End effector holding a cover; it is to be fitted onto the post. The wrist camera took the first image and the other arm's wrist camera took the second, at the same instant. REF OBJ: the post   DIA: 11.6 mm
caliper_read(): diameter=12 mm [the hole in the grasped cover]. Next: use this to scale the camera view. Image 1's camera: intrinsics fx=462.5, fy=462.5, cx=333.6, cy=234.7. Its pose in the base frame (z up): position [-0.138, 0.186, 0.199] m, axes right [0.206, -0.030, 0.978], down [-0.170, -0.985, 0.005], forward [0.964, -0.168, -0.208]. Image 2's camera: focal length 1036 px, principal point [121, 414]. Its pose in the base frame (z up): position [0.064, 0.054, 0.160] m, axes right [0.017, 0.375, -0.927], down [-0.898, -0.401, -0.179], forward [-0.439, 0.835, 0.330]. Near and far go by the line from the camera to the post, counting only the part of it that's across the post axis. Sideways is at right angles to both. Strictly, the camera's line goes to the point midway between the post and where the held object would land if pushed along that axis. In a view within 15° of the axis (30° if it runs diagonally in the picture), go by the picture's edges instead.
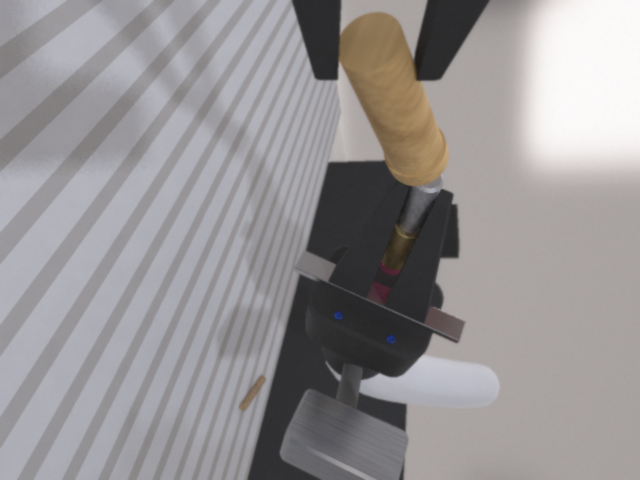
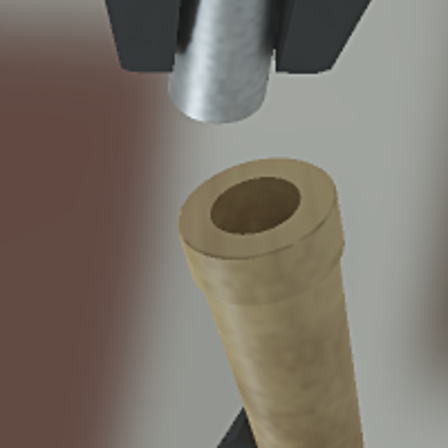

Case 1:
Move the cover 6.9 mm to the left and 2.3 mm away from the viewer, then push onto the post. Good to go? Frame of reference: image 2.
Not yet. Swing the cover's back end 19° to the left and 11° away from the viewer, pivoting on its leading end. Then make that move, and slide it straight on.
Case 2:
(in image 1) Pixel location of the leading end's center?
[418, 158]
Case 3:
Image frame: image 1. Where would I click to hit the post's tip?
[429, 177]
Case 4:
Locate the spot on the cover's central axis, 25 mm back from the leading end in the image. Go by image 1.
[403, 124]
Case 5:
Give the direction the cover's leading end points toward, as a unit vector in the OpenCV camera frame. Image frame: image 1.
[0.34, 0.26, 0.90]
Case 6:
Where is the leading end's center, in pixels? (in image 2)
[255, 205]
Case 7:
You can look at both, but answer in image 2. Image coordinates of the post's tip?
[215, 96]
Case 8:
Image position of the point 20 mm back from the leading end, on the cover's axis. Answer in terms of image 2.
[281, 316]
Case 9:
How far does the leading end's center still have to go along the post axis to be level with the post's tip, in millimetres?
15.2 mm
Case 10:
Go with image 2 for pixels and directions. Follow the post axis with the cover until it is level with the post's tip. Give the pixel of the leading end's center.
[271, 118]
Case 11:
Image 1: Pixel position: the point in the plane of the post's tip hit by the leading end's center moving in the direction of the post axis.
[410, 179]
